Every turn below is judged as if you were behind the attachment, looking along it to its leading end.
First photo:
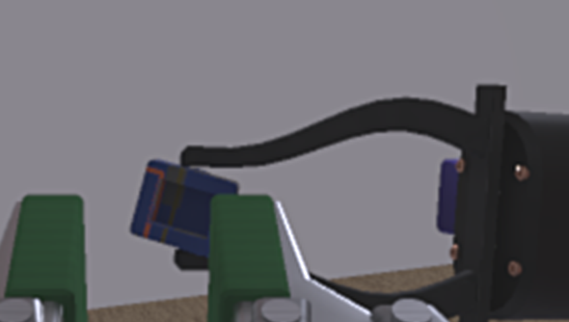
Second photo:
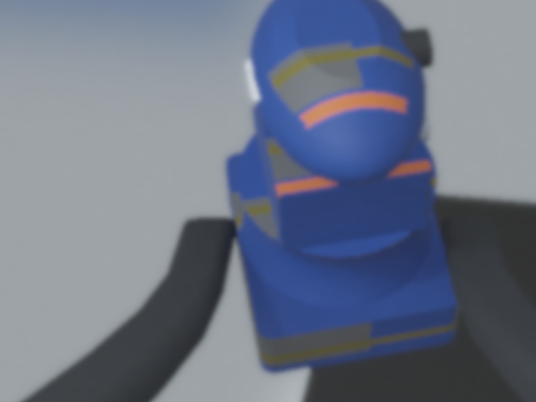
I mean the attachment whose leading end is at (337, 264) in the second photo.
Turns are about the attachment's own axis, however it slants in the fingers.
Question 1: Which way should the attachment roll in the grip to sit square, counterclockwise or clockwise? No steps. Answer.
Clockwise
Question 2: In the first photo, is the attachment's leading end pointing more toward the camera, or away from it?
Toward
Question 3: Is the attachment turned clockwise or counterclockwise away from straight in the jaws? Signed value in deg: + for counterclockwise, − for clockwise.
12
